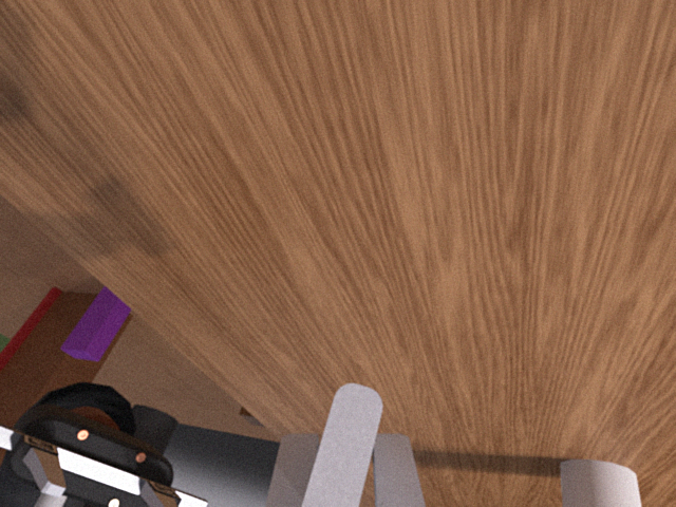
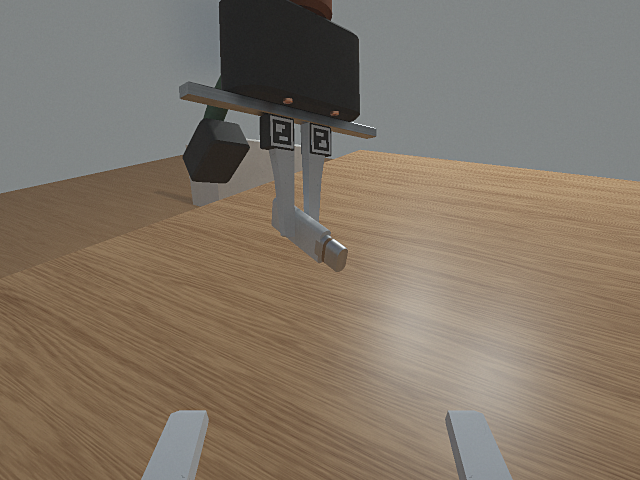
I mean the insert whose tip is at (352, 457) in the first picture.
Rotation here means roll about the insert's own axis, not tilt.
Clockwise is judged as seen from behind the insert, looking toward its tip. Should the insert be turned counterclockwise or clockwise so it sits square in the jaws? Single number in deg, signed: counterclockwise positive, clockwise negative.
17
